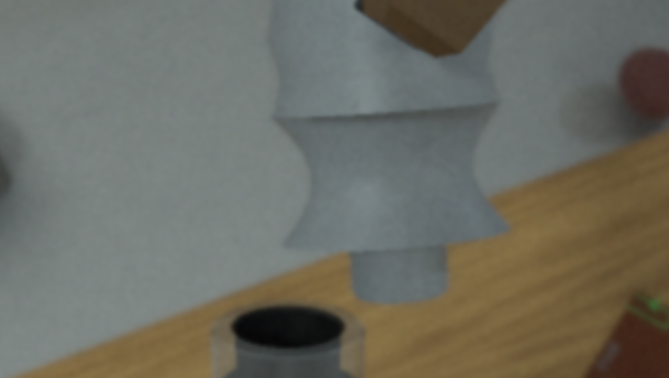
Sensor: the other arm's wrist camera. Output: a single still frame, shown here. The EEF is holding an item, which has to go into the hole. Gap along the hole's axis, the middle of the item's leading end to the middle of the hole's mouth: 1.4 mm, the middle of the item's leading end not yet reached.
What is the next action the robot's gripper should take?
Tilt the item's rear end 6° right and 7° toward the camera, pivoting on its tip. Shift the item 12.2 mm left and 7.4 mm toward the camera. Then guide it straight in.
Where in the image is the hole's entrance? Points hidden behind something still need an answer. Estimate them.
[288, 325]
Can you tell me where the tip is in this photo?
[400, 292]
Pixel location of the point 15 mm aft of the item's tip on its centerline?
[391, 159]
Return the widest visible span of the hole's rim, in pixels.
106
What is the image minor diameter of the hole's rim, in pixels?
40
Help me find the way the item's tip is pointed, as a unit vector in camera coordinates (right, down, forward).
[0.09, 0.96, 0.25]
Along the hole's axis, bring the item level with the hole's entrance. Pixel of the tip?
[400, 303]
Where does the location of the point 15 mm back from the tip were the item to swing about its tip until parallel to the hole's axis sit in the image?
[405, 161]
